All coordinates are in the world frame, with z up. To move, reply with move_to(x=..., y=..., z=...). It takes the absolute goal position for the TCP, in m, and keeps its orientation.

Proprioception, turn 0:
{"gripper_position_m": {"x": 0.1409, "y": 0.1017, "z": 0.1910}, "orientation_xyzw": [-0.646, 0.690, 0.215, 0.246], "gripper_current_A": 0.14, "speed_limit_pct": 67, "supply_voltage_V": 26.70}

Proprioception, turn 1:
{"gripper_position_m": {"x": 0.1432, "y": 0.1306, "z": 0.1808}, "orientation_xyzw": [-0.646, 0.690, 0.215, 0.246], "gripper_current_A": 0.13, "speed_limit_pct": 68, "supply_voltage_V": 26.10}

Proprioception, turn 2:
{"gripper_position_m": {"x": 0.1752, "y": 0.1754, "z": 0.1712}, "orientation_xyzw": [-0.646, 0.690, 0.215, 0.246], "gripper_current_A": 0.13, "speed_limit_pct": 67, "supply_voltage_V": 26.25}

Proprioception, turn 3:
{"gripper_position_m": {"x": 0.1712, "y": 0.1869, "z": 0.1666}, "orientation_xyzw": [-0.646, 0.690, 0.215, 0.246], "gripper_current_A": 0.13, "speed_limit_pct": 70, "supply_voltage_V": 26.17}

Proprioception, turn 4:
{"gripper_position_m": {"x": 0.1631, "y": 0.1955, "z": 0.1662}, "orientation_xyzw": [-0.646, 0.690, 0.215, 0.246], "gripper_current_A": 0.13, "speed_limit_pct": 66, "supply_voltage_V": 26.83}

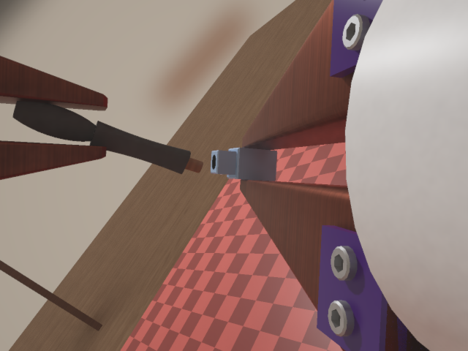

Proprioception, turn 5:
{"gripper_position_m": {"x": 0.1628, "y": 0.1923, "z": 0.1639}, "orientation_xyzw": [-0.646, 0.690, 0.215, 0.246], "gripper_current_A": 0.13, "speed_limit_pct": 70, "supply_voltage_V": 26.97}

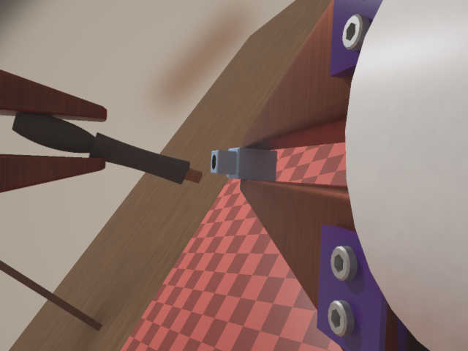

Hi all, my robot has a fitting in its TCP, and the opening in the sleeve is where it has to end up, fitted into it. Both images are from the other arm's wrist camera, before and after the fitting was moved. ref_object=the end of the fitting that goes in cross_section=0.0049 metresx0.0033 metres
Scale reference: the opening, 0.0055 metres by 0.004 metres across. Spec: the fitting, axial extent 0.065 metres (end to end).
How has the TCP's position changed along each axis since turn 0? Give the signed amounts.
{"x": 0.0219, "y": 0.0906, "z": -0.0271}
